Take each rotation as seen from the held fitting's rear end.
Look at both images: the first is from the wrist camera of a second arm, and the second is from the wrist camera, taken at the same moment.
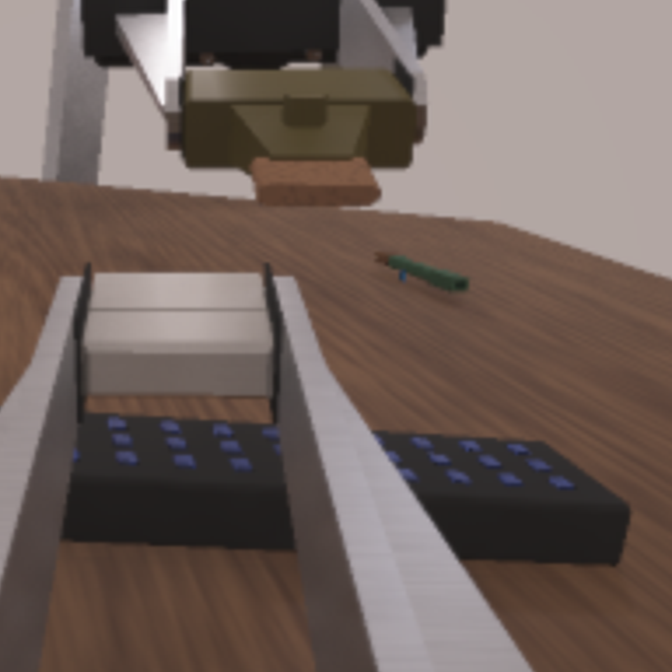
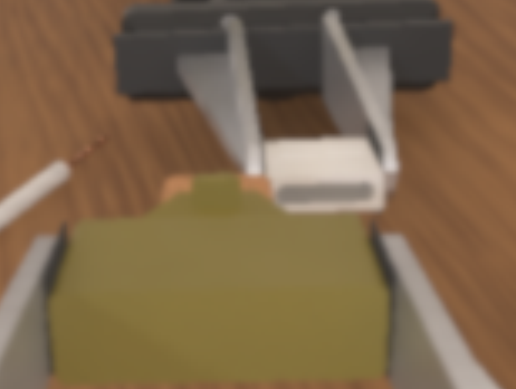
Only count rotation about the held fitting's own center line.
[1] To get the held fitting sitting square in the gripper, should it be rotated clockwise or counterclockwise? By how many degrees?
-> 1° clockwise
